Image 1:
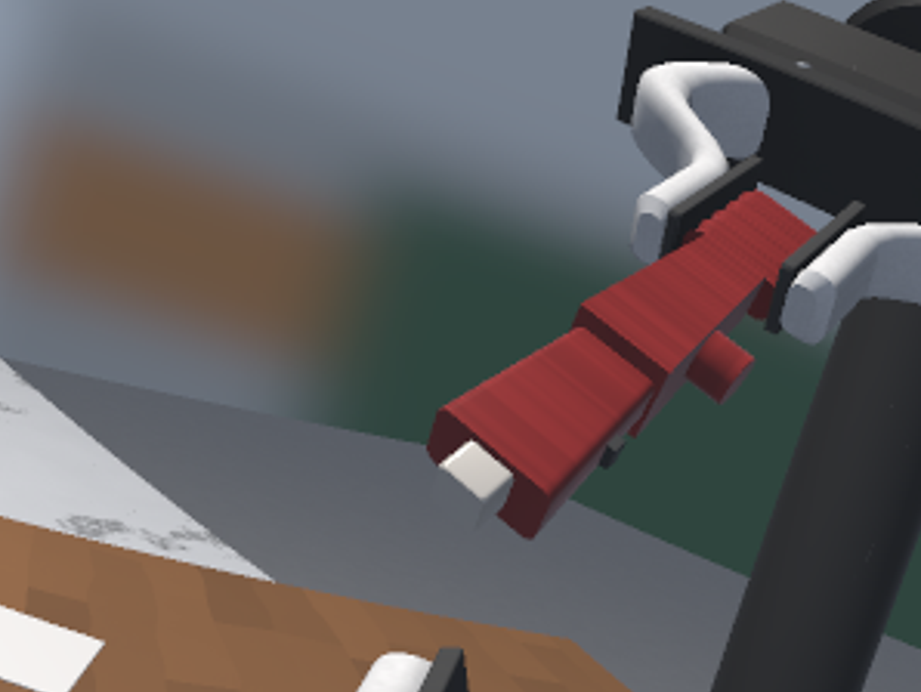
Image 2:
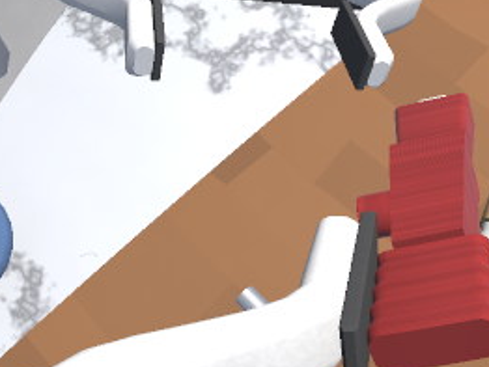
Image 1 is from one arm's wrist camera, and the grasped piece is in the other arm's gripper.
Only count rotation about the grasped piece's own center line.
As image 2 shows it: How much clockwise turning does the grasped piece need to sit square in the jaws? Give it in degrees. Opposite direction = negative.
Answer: +13

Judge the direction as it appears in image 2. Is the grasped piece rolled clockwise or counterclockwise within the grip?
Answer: counterclockwise
